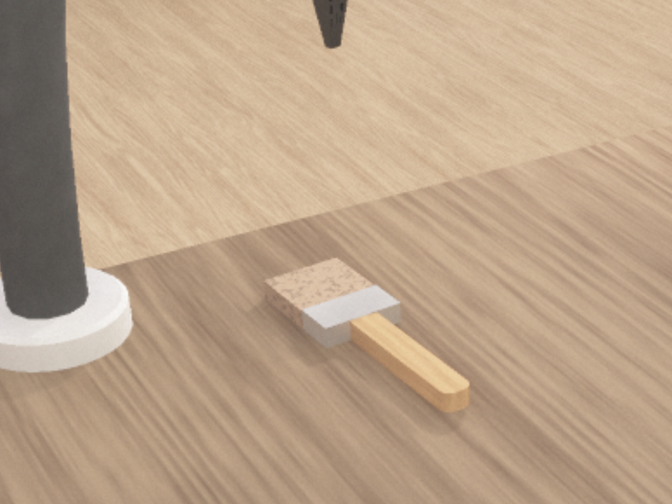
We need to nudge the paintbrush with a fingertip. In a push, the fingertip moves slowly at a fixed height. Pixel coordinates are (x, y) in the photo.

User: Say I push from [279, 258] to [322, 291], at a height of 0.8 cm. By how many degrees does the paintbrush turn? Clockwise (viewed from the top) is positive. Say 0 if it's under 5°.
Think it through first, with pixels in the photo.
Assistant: In the photo, it goes mostly right.
The center of mass is at [359, 322].
The push's line passes through the center of mass.
Pushing right, through the center of mass, slides it with almost no turn.
Answer: 0
